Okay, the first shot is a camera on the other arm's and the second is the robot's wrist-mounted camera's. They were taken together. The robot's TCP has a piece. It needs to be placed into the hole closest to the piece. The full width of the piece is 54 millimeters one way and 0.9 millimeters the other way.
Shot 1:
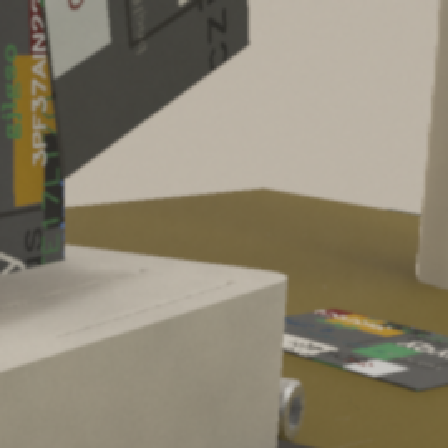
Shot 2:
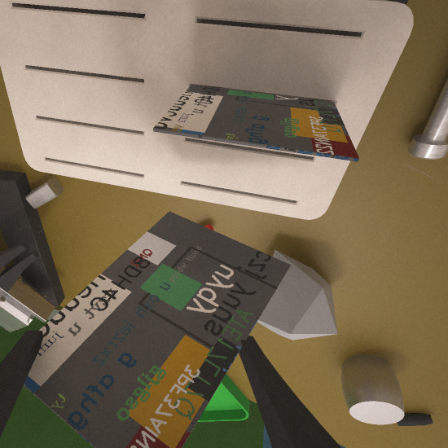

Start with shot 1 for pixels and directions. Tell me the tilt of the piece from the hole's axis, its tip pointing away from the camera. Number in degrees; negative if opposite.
20.1
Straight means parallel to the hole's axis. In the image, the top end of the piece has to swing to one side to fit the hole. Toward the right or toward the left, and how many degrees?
Toward the right, 5.3°
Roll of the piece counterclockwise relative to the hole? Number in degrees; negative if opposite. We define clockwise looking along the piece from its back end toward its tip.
-0.2
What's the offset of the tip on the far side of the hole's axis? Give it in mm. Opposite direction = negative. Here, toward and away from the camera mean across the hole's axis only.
-2
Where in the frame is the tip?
(161, 107)
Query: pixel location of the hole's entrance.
(149, 306)
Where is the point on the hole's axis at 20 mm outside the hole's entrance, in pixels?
(152, 191)
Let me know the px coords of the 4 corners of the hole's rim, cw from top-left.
(55, 333), (224, 282), (230, 283), (61, 334)
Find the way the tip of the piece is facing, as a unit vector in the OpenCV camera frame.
[0.14, 0.76, 0.64]
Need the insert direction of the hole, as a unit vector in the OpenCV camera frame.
[0.01, 0.93, 0.35]
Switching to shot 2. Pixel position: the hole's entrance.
(236, 192)
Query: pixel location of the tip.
(225, 236)
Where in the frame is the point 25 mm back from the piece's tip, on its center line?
(192, 275)
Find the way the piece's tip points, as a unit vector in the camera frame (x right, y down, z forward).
[0.58, -0.62, 0.52]
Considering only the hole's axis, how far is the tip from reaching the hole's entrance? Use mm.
34 mm
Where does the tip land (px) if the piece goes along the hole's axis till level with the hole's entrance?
(234, 195)
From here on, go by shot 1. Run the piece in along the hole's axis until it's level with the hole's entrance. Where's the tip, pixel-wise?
(156, 308)
